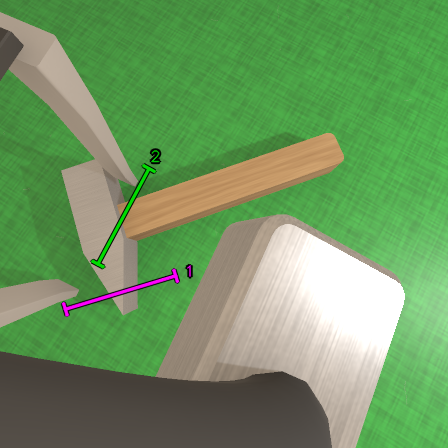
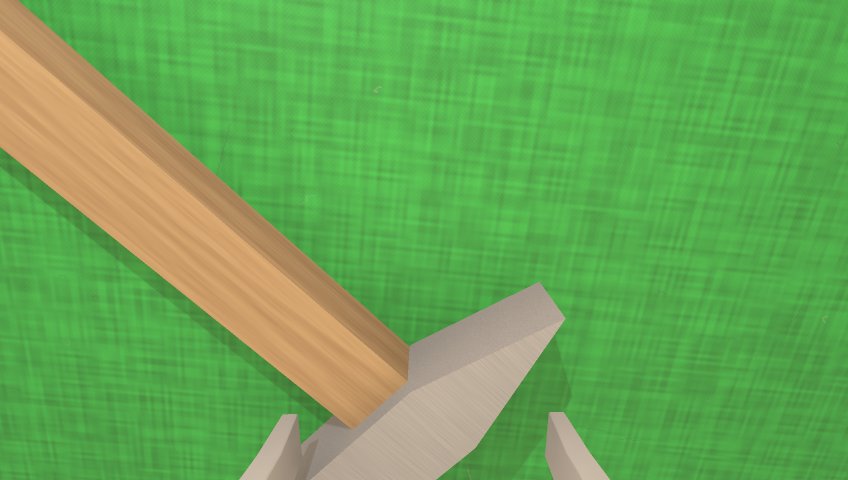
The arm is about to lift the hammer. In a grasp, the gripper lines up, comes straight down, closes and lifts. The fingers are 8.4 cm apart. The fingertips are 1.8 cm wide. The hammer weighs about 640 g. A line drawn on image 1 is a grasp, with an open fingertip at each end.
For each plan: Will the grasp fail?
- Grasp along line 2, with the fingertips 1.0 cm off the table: Yes.
